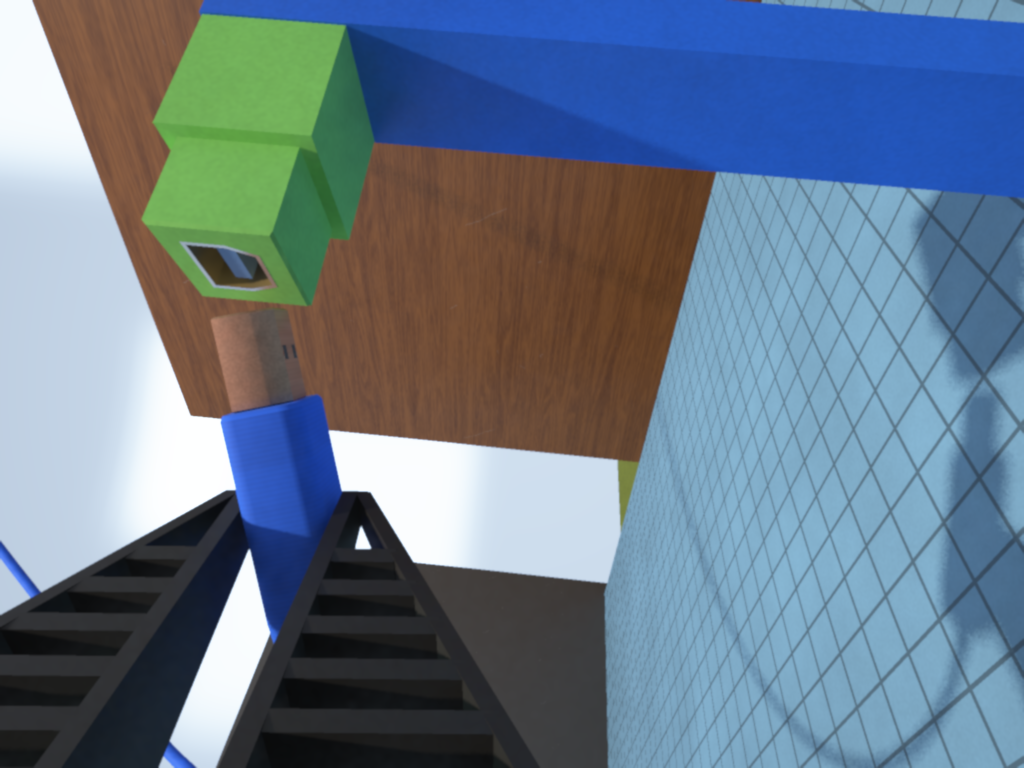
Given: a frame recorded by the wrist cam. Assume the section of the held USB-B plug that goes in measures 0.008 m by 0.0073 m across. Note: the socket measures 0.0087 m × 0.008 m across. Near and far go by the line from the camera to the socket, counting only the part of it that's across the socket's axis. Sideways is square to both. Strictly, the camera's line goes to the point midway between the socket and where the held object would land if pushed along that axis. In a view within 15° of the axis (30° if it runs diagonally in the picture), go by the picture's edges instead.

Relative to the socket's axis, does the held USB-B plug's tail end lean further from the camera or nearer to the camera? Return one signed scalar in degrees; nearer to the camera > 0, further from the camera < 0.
-19

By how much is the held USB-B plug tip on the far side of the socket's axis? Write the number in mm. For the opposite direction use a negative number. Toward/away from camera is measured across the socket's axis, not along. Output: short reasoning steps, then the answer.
Tip at [252, 313], socket at [233, 268]
Gap along the axis ≈ 3.7 mm
Pushed straight in, it lands at [259, 289]
Its miss has a component of 10.7 px further from the camera
Scale that way ≈ 3.72 px/mm
Offset = 10.7 / 3.72 = 2.9 mm
Answer: 2.9

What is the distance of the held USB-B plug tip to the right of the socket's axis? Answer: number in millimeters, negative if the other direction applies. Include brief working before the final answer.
Tip at [252, 313], socket at [233, 268]
Gap along the axis ≈ 3.7 mm
Pushed straight in, it lands at [259, 289]
Its miss has a component of 31.8 px to the right
Scale that way ≈ 8.61 px/mm
Offset = 31.8 / 8.61 = 3.7 mm
Answer: 3.7

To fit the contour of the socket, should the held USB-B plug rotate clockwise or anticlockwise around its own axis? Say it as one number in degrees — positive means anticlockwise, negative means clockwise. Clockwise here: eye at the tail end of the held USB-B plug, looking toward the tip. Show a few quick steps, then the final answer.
Across its tip, its midline runs from [223, 318] to [280, 307]
Matched to the socket, that would run from [223, 318] to [280, 307]
So it's rolled about 0°
Answer: 0

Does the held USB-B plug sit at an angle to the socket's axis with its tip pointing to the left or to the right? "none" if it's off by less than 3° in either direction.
Left

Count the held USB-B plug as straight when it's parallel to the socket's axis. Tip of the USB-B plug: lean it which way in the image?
Right
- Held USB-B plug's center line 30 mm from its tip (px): [302, 537]
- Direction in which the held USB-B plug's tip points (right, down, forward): [-0.19, -0.98, -0.09]
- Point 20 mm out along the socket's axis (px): [181, 417]
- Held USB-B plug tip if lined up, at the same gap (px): [224, 293]
